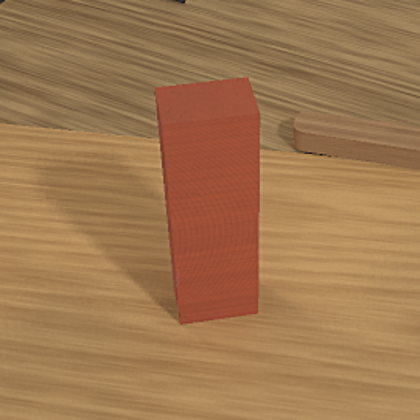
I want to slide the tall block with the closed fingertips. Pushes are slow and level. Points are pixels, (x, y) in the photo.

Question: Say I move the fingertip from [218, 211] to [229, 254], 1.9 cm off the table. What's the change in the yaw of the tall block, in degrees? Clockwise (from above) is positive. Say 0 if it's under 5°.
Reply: 20
